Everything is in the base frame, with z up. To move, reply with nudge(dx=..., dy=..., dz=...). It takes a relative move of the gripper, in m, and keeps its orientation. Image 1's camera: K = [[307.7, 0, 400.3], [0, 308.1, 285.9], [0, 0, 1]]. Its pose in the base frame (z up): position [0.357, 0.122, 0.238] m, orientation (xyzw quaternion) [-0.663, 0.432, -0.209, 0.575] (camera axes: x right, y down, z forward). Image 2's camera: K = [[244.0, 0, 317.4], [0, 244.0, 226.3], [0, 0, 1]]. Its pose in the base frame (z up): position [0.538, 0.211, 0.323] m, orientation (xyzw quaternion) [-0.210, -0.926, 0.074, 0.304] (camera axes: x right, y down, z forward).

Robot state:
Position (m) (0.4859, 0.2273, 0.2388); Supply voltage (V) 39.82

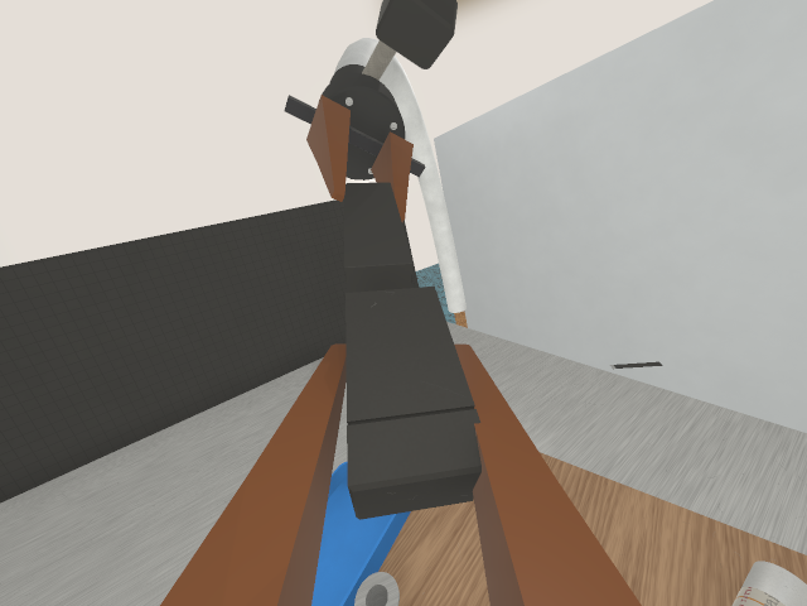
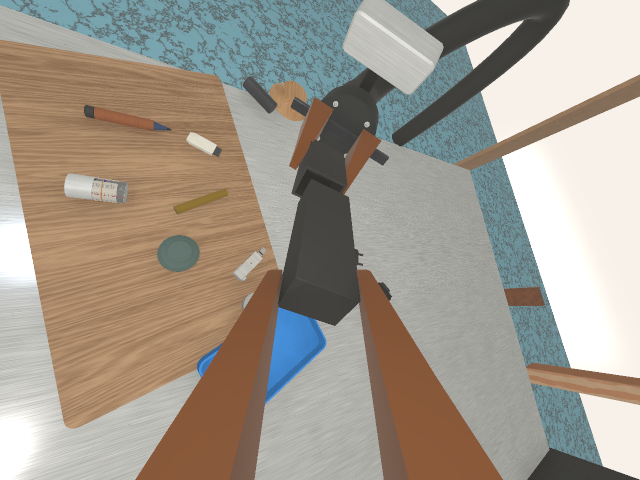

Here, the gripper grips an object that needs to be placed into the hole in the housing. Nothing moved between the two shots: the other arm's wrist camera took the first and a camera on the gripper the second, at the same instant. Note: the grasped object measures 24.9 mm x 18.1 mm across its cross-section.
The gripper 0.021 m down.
nudge(dx=0.0000, dy=0.0000, dz=-0.0210)

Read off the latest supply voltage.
39.82 V

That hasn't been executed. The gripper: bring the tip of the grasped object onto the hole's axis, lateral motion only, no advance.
nudge(dx=0.0022, dy=-0.0010, dz=-0.0023)
